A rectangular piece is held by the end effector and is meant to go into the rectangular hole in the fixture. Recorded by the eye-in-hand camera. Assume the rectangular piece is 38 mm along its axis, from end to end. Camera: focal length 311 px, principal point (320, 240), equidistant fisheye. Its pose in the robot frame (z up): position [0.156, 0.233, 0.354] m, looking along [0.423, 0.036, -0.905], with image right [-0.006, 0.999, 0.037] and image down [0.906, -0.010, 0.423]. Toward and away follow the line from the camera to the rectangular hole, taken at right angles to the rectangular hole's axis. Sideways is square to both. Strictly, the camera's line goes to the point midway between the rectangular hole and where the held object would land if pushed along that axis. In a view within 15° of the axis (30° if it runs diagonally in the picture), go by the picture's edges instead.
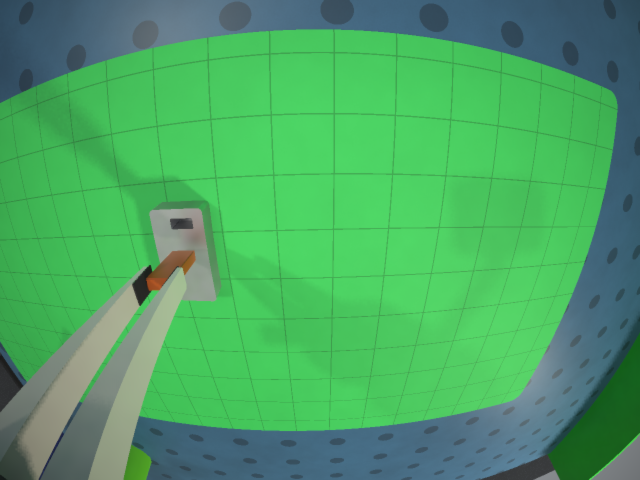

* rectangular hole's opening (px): (181, 223)
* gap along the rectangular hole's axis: 9 mm

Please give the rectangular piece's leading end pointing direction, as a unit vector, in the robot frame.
[0.12, -0.05, -0.99]

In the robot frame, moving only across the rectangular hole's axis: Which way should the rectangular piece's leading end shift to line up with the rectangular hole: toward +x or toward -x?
-x
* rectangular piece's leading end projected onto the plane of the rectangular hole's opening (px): (189, 248)

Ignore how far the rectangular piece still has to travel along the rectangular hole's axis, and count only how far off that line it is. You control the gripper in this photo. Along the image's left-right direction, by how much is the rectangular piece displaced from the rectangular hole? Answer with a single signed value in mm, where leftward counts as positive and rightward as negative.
-13 mm

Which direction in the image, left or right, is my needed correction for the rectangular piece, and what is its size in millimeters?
Left, 13 mm
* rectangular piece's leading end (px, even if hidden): (184, 255)
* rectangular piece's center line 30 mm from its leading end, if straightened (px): (164, 283)

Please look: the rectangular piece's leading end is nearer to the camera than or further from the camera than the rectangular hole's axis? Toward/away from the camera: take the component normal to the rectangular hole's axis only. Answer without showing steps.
further

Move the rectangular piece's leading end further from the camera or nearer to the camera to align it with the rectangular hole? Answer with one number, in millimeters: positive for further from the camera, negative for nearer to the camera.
-10

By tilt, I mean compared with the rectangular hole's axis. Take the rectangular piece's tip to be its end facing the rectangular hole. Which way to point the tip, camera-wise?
Toward the camera.
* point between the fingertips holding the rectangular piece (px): (166, 275)
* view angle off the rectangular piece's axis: 28 degrees
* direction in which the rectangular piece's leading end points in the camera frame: [-0.09, -0.31, 0.95]
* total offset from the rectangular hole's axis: 16 mm
